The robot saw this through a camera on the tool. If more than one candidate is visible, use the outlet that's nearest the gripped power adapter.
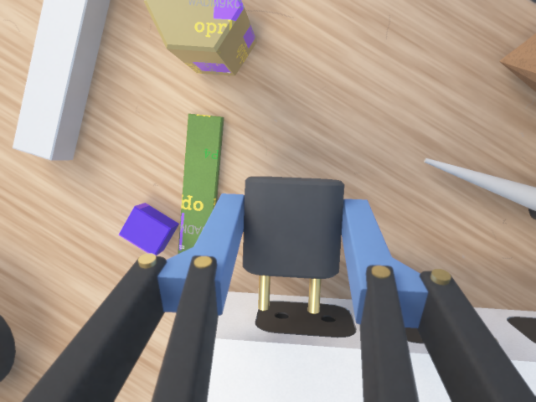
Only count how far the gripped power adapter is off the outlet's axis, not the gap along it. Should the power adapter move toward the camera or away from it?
away

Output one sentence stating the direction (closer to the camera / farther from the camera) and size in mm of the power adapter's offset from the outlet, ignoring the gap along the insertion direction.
The power adapter is 11.8 mm closer to the camera.

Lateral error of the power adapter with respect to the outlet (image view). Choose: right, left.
Left
